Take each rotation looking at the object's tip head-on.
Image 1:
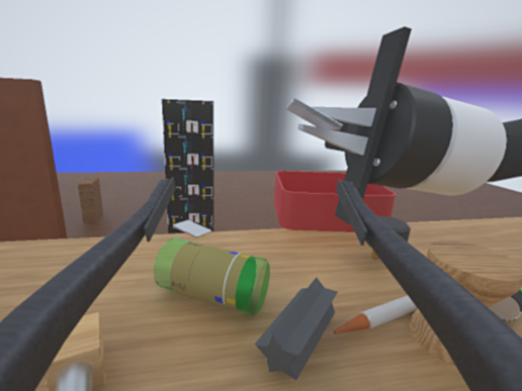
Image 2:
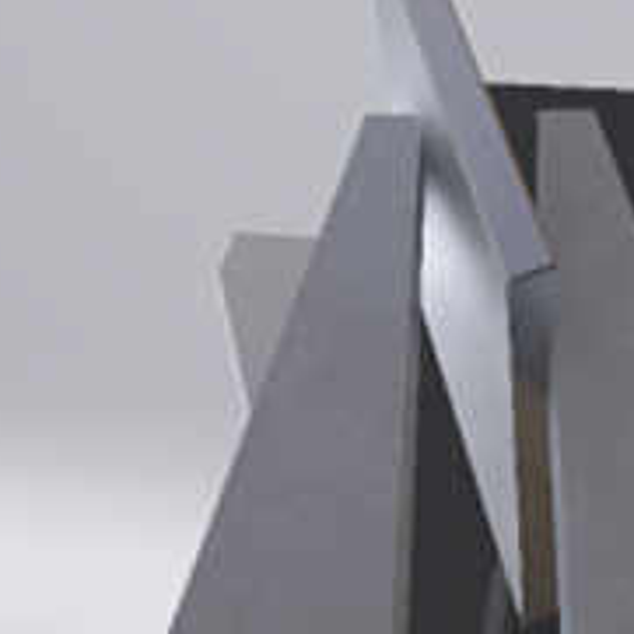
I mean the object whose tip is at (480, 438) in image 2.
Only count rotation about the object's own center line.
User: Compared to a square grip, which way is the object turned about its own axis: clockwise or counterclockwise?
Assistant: Clockwise

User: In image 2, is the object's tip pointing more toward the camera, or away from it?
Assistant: Away
